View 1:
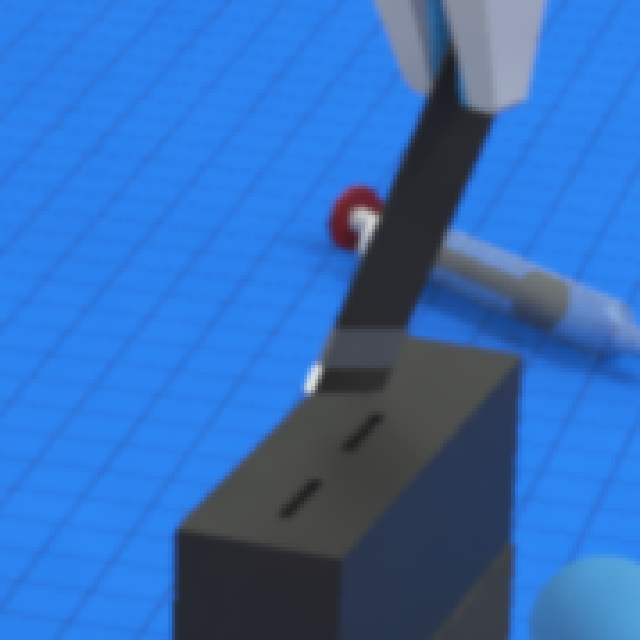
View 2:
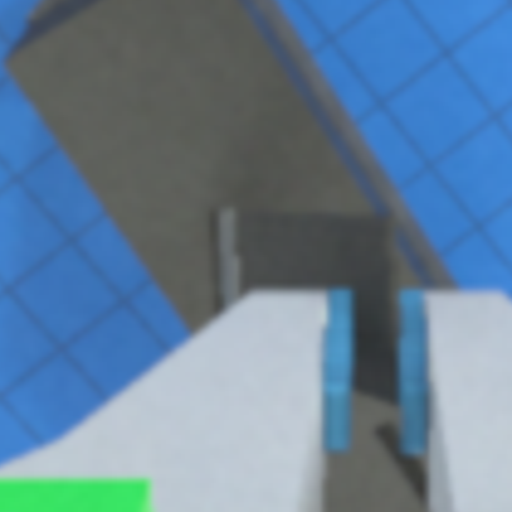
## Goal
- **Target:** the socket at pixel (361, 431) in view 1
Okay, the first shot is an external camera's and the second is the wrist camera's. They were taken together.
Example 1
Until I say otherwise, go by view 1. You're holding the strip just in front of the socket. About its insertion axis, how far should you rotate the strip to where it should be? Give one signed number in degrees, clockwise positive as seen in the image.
-31°
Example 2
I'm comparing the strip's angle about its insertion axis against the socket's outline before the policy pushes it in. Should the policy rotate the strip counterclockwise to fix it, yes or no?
Yes.
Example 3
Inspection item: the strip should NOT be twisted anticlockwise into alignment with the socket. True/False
False
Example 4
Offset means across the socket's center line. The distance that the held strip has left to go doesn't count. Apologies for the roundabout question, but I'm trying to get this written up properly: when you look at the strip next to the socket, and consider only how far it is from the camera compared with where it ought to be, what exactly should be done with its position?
Move it closer to the camera
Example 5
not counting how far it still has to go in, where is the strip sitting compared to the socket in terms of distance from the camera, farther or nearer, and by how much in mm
farther, 8 mm
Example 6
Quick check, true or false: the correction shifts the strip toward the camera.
True
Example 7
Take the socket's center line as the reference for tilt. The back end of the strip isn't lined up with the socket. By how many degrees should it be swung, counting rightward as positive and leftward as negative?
-18°
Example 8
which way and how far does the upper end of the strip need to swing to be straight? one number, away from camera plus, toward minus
+2°
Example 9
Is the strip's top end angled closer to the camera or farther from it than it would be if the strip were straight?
It's angled closer to the camera.
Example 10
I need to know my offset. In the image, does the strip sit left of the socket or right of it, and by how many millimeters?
Left of it, 3 mm
